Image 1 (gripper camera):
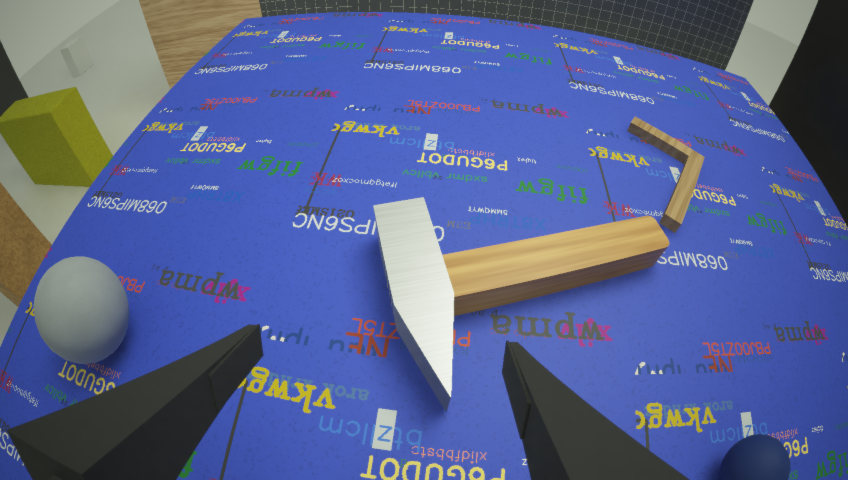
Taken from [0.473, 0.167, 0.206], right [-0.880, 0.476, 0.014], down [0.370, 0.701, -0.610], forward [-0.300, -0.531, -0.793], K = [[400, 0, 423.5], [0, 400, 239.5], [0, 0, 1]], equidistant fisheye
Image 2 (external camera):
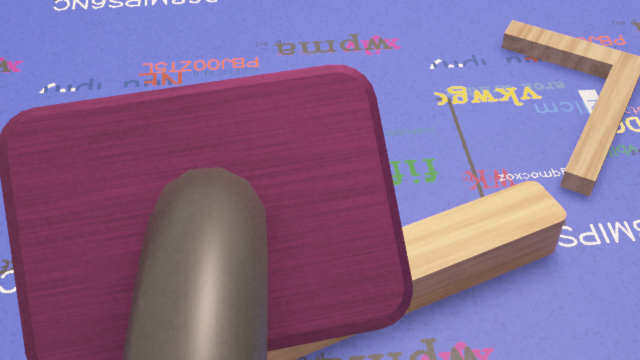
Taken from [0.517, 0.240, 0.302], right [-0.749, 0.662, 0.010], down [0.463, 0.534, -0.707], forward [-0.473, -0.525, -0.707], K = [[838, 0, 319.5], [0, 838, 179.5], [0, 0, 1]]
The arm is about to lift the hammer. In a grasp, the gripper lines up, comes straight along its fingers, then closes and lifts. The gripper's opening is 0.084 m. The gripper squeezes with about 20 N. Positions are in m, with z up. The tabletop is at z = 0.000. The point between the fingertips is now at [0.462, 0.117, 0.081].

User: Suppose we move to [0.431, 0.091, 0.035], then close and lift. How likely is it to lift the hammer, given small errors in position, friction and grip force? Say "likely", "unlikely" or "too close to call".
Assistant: unlikely
